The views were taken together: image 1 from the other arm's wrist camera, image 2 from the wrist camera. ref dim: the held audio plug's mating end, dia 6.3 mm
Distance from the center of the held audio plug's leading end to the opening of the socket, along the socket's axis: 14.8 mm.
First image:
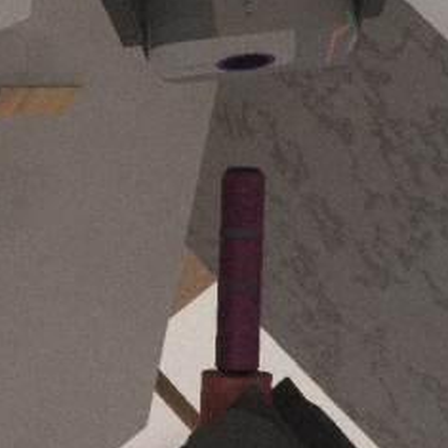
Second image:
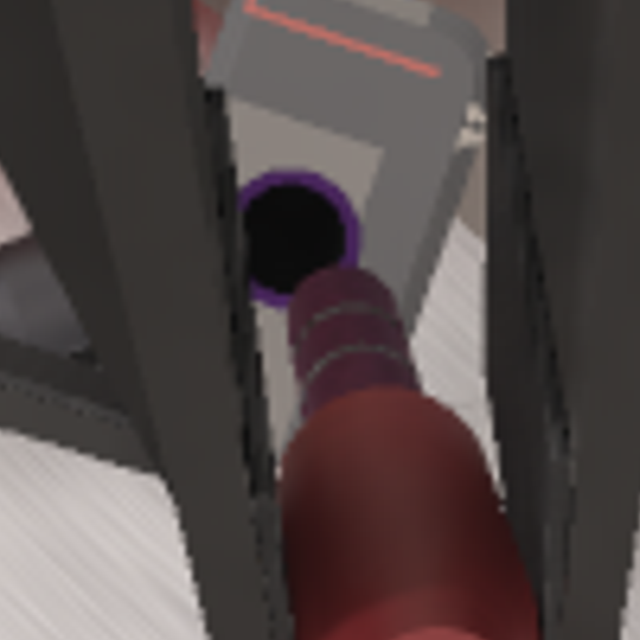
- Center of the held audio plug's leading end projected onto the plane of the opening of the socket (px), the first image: (232,70)
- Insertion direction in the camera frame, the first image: [-0.12, -0.93, 0.34]
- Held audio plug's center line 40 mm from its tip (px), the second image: (401,564)
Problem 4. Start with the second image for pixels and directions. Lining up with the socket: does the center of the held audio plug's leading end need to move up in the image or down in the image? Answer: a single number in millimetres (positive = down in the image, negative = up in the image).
-3.2
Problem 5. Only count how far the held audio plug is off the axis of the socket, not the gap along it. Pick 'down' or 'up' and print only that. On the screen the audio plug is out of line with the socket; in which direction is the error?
down
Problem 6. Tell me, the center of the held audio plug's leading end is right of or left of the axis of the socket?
Right
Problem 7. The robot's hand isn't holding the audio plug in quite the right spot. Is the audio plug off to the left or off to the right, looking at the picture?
It's off to the right.
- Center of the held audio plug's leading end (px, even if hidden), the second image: (341,315)
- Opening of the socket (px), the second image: (290,239)
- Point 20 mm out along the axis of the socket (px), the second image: (295,267)
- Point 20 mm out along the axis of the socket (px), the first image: (262,197)
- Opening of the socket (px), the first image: (245,62)
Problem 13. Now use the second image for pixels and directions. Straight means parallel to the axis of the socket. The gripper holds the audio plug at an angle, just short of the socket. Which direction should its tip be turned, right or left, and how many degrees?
Right, 2 degrees
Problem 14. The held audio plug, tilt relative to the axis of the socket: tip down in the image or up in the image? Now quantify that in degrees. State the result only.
Up, 10°
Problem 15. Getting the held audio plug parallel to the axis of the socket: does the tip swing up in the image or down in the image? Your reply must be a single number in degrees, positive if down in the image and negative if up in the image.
10
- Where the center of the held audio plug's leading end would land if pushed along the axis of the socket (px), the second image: (333,290)
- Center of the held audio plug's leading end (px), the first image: (243,167)
